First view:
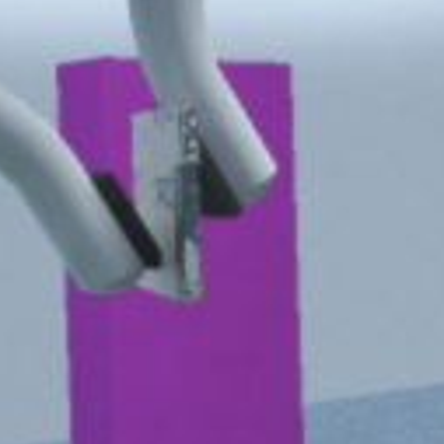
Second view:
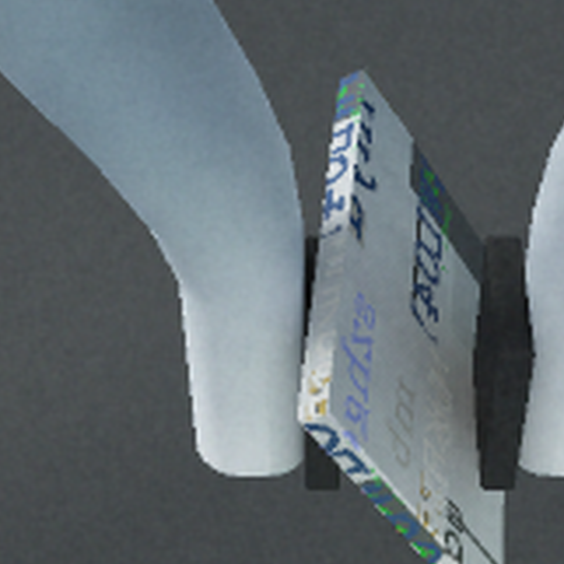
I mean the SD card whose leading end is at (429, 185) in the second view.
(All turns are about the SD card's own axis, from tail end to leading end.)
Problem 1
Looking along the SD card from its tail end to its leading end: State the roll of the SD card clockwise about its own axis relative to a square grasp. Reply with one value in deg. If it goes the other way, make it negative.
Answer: -31
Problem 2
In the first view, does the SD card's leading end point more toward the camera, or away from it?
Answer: toward
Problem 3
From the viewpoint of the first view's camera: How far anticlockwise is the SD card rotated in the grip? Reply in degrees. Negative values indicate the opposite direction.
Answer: -31
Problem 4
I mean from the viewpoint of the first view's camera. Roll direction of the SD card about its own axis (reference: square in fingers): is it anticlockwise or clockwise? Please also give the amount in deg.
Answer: clockwise, 31°
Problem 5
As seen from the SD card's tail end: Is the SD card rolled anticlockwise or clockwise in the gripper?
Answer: anticlockwise
